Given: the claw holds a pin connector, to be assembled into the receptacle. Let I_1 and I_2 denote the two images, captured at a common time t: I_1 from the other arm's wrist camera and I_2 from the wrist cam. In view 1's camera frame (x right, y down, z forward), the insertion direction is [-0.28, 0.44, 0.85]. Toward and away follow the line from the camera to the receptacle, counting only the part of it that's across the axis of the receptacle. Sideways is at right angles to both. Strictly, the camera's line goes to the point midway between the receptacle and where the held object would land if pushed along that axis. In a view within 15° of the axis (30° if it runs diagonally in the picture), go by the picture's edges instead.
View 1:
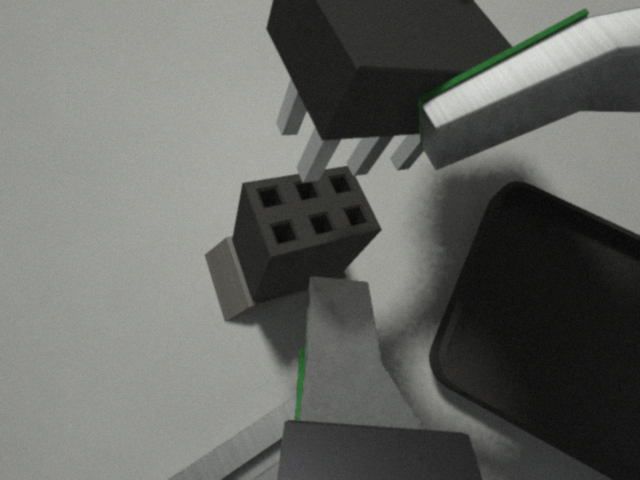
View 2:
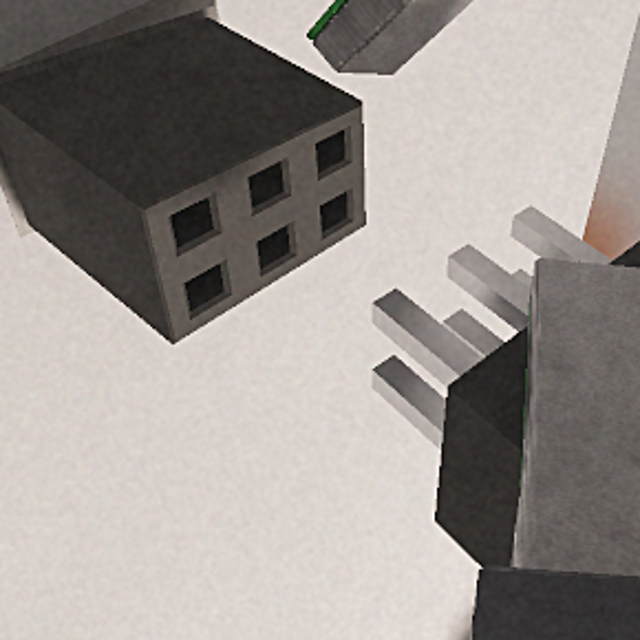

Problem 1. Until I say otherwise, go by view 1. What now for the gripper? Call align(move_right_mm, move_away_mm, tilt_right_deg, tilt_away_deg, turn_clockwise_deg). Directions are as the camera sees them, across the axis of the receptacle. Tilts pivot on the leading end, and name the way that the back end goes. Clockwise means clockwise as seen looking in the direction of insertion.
align(0.1, 5.1, -2, -4, 0)
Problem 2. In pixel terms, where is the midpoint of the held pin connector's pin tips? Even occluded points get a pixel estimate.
[345, 147]
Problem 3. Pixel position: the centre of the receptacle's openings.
[314, 206]
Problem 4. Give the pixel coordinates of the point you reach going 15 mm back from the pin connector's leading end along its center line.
[377, 92]
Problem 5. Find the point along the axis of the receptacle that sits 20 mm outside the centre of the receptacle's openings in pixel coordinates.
[336, 165]
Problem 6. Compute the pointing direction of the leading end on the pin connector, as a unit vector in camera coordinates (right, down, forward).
[-0.34, 0.48, 0.81]
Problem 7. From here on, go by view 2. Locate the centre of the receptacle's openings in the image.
[273, 218]
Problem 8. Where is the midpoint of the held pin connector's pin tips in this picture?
[454, 292]
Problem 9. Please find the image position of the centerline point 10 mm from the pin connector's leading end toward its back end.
[509, 335]
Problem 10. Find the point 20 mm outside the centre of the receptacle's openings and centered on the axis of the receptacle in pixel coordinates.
[369, 283]
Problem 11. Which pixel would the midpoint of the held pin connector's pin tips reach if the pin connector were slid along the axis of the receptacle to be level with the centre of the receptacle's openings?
[292, 189]
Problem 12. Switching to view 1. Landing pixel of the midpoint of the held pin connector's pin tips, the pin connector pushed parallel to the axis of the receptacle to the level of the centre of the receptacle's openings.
[307, 218]
